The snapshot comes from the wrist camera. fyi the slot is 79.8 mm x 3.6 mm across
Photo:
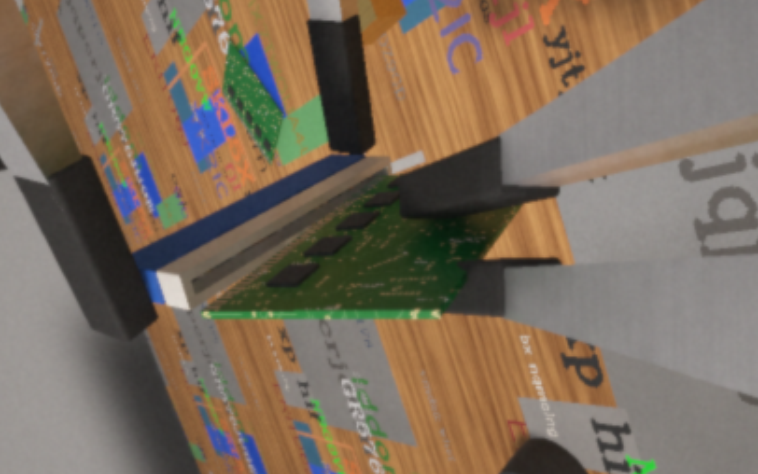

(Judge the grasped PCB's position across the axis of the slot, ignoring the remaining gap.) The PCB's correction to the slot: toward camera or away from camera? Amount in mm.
Away from camera, 8.6 mm.
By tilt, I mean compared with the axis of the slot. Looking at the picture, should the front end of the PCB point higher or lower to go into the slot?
higher
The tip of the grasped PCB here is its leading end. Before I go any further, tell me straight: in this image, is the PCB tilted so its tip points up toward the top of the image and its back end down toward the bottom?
No
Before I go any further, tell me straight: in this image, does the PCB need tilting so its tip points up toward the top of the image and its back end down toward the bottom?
Yes
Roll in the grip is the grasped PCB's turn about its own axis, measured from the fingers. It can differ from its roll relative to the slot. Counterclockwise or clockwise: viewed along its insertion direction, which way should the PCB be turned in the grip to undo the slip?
It should be turned clockwise in the grip.
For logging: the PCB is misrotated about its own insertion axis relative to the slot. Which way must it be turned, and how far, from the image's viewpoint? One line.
clockwise 2 degrees
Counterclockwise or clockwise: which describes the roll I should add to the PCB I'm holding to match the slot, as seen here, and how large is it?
Clockwise, 2°.
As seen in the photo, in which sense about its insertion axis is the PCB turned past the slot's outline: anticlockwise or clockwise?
anticlockwise
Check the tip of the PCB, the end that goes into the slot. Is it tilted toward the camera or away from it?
Toward the camera
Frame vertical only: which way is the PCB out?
Toward the bottom
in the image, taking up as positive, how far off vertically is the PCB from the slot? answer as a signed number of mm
-3.7 mm
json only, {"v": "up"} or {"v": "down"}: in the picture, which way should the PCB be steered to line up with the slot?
{"v": "up"}
